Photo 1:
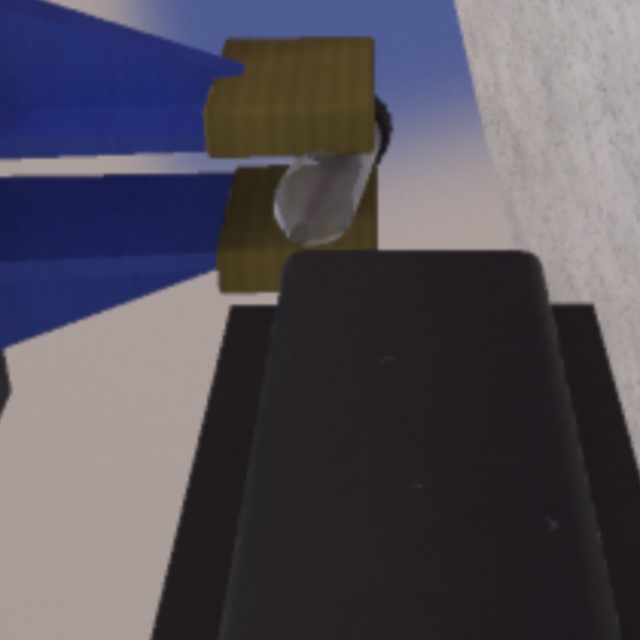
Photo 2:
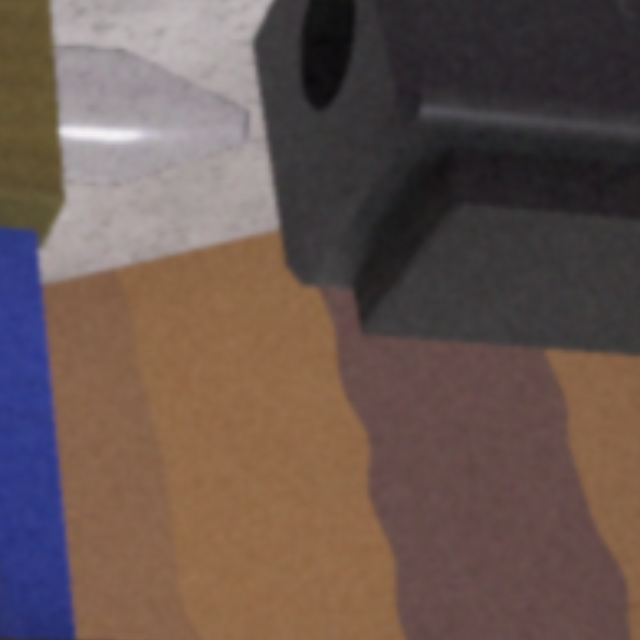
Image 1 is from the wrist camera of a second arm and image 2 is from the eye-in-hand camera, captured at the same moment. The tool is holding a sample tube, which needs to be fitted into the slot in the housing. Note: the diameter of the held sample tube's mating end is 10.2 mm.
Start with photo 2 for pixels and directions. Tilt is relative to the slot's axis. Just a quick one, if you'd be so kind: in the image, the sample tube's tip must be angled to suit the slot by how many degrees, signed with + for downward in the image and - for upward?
+1.8°

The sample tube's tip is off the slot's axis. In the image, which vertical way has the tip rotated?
Up

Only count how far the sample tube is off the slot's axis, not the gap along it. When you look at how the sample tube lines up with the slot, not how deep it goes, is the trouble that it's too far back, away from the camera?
No

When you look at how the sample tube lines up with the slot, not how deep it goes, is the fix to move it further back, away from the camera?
Yes

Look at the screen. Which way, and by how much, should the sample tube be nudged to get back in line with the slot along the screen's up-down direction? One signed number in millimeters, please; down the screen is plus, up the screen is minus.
-7 mm

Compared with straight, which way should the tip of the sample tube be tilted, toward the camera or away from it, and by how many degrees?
Away from the camera, 11.1°

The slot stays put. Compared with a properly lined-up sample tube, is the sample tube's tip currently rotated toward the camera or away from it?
The tip is rotated 11.1° toward the camera.

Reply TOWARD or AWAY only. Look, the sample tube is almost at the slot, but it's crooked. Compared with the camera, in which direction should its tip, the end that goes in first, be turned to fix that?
AWAY
